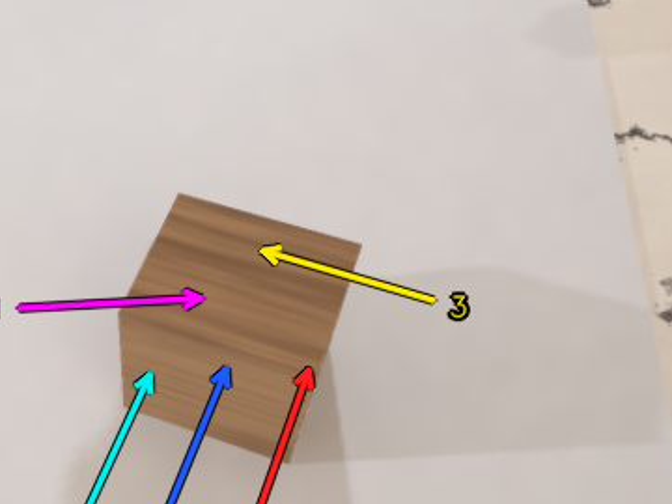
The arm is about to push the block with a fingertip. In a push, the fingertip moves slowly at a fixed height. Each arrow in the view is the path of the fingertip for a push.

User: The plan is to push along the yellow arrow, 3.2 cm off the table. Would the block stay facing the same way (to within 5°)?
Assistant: No
